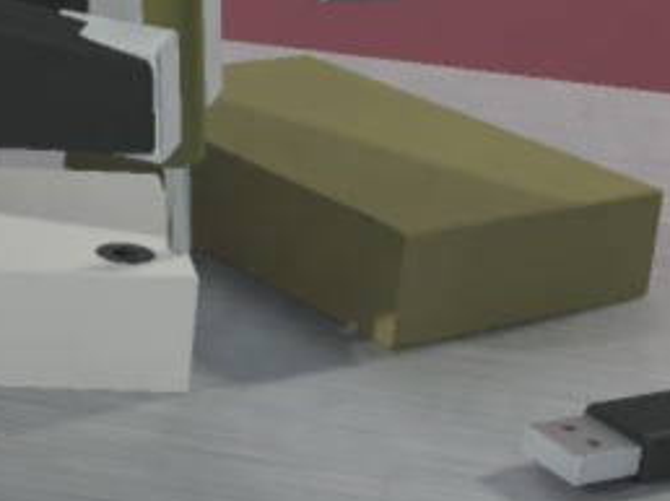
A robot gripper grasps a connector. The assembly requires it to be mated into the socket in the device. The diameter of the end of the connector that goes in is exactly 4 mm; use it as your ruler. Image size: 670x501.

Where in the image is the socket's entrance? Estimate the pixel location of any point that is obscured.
[125, 253]
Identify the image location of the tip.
[179, 249]
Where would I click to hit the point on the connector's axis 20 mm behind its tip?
[176, 142]
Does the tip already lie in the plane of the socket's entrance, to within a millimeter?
Yes
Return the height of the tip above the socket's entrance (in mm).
0.5 mm
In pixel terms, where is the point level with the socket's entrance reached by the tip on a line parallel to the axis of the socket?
[179, 252]
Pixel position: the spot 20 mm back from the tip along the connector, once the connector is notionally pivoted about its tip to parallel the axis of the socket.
[190, 128]
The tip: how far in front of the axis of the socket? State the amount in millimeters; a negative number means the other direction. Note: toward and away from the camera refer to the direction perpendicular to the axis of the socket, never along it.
-2.8
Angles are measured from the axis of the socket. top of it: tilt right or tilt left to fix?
right
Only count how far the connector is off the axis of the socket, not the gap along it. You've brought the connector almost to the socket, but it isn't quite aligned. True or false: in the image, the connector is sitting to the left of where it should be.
False
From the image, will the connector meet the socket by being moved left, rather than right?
Yes
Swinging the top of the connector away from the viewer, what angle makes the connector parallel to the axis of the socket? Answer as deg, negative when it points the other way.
15
